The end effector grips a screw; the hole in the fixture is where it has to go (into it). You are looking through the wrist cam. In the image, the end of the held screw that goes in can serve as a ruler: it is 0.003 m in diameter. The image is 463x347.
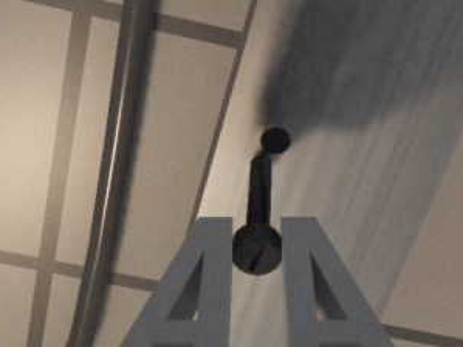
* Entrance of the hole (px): (275, 141)
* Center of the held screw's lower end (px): (261, 163)
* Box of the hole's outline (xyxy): [260, 127, 290, 154]
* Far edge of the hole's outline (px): (275, 154)
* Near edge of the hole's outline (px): (275, 127)
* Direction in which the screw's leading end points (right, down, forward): [0.03, -0.49, 0.87]
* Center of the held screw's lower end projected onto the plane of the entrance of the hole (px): (261, 162)
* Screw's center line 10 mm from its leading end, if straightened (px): (261, 205)
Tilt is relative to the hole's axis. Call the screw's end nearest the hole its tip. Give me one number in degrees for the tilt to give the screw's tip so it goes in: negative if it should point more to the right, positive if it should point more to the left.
+1.9°
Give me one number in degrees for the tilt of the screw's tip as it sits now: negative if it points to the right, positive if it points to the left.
-1.9°
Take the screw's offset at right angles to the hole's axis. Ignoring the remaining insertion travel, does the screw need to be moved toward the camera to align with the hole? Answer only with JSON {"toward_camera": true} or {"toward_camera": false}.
{"toward_camera": true}
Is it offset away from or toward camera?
Away
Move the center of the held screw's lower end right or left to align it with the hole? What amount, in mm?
2.0 mm right
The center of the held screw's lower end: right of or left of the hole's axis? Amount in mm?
2.0 mm left
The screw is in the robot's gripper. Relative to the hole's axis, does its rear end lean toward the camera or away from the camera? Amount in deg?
5.2 degrees away
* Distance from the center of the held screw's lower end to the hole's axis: 3.8 mm
